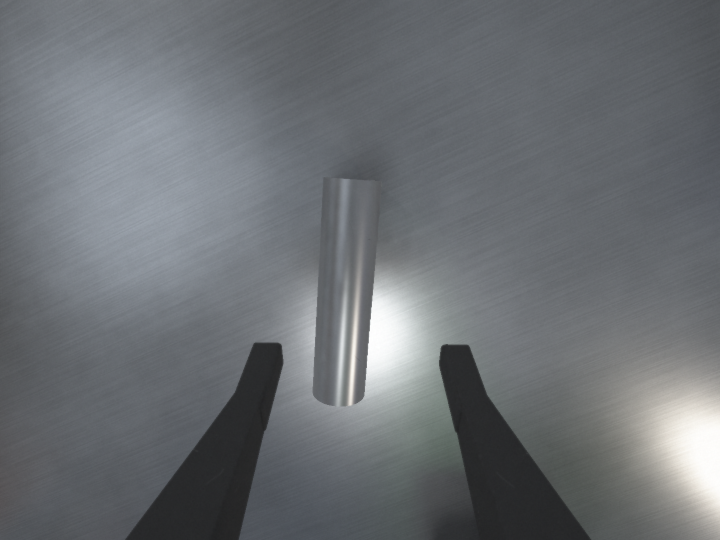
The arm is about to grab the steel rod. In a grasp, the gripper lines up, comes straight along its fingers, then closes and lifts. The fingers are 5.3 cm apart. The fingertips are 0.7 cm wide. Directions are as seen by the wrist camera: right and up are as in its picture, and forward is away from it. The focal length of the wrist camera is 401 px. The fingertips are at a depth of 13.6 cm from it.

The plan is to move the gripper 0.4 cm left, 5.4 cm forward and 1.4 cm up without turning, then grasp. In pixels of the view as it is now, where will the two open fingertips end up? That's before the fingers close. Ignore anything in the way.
[296, 301] and [408, 302]

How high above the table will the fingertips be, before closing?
2.4 cm

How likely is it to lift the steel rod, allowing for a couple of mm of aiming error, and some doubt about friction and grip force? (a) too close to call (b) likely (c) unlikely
c

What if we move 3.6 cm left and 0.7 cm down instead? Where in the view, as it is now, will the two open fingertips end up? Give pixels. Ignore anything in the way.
[176, 373] and [332, 374]

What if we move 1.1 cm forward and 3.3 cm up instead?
[288, 256] and [433, 257]

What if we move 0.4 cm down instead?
[282, 366] and [439, 367]

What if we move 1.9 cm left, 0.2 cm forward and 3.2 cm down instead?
[228, 443] and [382, 445]

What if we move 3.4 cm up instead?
[282, 252] and [439, 254]

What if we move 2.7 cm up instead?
[282, 273] and [439, 275]

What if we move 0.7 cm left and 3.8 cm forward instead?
[283, 335] and [405, 336]
